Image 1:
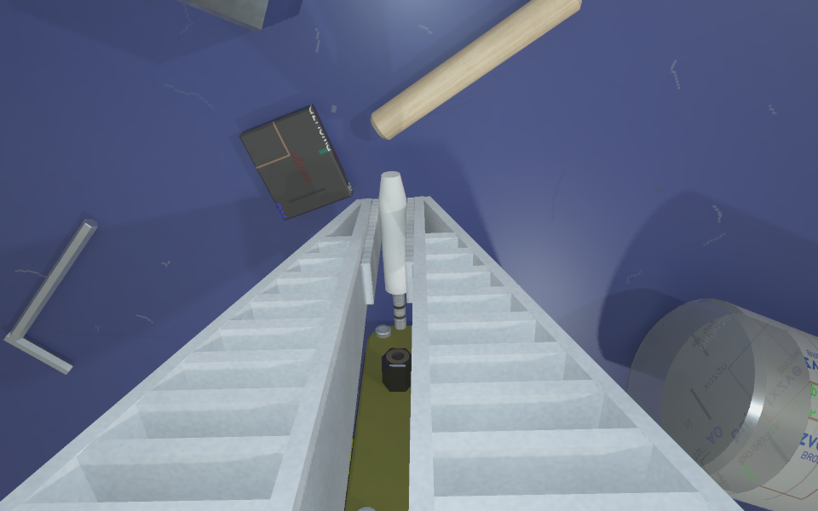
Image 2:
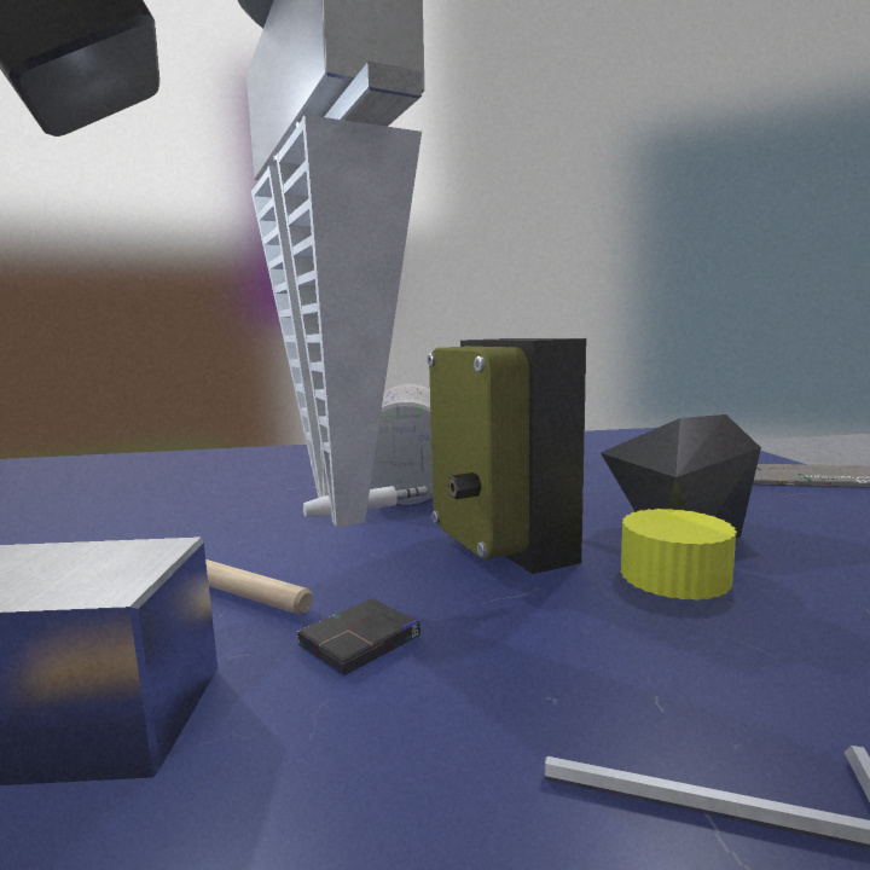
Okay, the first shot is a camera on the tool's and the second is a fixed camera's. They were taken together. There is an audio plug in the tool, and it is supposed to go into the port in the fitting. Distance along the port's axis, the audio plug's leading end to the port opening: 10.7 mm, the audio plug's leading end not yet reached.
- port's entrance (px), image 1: [397, 356]
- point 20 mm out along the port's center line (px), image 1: [397, 301]
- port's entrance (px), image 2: [452, 487]
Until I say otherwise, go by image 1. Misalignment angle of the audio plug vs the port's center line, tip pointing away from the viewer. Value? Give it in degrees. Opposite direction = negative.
0
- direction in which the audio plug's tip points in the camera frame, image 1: [0.05, 0.88, 0.48]
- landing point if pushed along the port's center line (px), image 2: [451, 486]
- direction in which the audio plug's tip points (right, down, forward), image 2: [0.90, -0.10, 0.43]
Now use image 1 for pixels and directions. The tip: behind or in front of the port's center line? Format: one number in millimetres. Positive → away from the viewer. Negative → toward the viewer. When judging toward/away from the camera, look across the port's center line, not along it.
0
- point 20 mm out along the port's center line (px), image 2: [405, 494]
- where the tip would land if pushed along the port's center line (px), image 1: [400, 356]
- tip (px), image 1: [400, 327]
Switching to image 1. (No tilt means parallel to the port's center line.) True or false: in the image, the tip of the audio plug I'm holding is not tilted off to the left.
True
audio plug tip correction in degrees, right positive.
-3
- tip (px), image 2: [426, 490]
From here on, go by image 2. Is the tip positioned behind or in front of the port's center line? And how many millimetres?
1 mm behind
